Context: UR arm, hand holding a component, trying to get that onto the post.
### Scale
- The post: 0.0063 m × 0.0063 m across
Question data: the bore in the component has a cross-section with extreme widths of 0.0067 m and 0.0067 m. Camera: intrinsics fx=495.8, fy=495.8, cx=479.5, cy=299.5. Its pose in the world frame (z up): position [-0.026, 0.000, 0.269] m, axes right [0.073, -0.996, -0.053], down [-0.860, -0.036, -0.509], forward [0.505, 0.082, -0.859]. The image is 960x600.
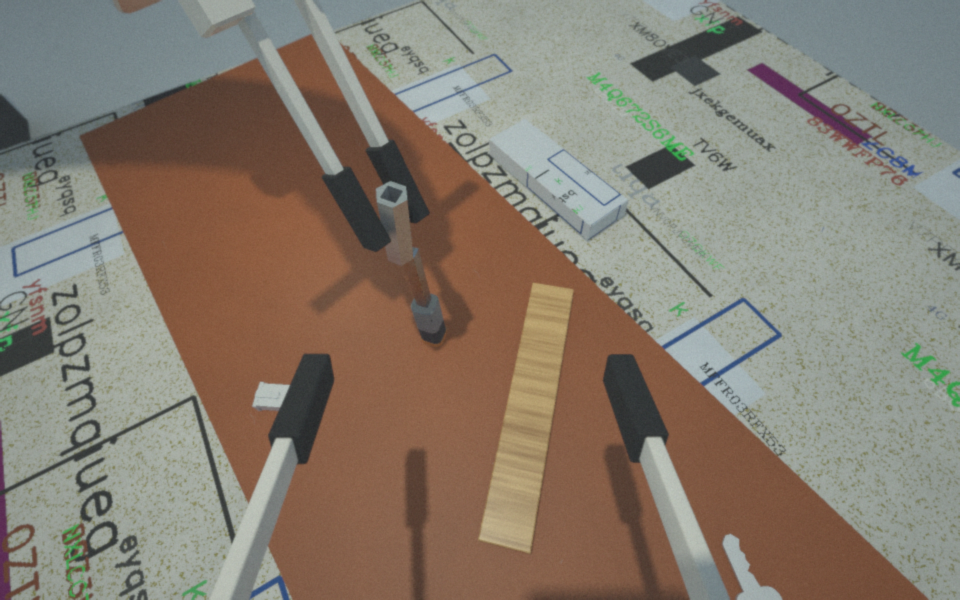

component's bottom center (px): (400, 254)
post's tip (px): (409, 250)
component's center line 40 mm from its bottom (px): (391, 195)
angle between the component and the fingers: 36°
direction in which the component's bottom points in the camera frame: [-0.06, 0.48, 0.88]
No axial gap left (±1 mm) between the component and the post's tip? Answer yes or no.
yes
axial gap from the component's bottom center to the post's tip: 0.9 mm
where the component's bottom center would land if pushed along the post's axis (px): (400, 255)
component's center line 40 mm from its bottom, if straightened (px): (380, 192)
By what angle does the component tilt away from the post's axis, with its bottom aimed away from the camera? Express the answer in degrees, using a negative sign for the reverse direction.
+4
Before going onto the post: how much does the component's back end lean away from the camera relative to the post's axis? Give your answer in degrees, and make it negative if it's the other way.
-4
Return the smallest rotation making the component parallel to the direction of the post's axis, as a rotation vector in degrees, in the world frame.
[-6, 1, 0]
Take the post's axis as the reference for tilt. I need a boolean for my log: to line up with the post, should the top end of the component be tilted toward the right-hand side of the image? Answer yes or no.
no
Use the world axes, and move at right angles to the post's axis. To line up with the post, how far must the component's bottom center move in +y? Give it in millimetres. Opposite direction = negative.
-3.6
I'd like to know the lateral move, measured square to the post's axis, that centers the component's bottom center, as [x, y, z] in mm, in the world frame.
[2.6, -3.6, 0.0]
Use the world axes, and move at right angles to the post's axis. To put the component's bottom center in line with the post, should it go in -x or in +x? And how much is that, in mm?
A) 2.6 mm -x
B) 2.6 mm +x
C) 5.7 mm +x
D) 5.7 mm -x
B
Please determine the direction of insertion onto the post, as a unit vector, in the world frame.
[0.00, 0.00, -1.00]
